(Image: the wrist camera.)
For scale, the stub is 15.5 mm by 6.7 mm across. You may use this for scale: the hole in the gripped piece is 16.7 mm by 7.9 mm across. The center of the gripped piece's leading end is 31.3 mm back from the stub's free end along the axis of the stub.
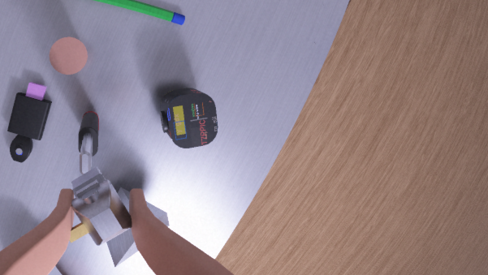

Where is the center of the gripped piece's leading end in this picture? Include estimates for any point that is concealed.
(96, 193)
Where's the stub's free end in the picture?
(85, 164)
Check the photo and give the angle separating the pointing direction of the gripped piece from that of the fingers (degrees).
9.9°
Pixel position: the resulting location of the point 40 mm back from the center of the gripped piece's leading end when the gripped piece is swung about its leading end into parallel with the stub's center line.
(94, 233)
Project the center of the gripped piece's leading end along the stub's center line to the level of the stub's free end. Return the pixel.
(97, 172)
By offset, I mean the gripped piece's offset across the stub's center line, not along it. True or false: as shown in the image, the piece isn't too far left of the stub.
True
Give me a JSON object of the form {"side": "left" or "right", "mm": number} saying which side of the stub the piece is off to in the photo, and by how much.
{"side": "right", "mm": 7.5}
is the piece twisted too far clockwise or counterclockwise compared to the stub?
counterclockwise
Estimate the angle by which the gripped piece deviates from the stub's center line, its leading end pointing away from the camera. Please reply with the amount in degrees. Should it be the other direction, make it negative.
8.3
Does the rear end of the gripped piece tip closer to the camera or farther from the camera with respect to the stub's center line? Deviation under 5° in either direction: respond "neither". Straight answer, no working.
closer
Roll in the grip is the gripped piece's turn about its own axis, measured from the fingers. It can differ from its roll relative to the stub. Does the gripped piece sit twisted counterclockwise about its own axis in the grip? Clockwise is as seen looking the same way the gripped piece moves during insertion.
yes
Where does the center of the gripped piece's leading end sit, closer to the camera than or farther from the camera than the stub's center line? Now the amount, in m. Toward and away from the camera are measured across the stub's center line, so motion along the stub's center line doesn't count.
farther, 0.0045 m
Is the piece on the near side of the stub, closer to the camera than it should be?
No
